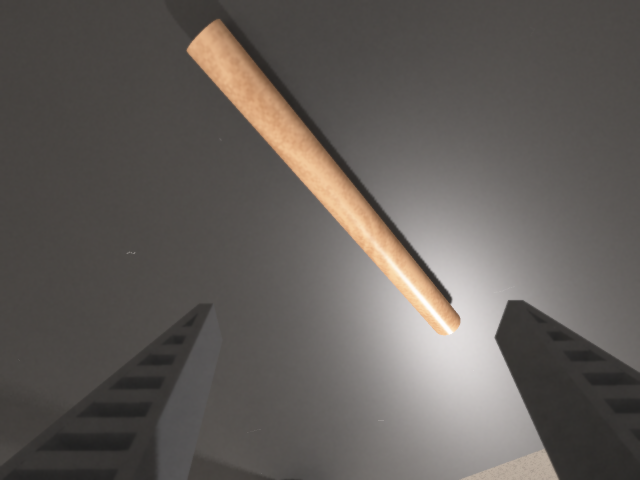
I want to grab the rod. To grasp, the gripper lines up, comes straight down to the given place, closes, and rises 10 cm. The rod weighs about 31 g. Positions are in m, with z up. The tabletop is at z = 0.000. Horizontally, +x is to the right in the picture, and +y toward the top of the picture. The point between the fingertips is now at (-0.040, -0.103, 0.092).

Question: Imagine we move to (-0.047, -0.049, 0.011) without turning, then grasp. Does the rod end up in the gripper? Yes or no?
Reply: No
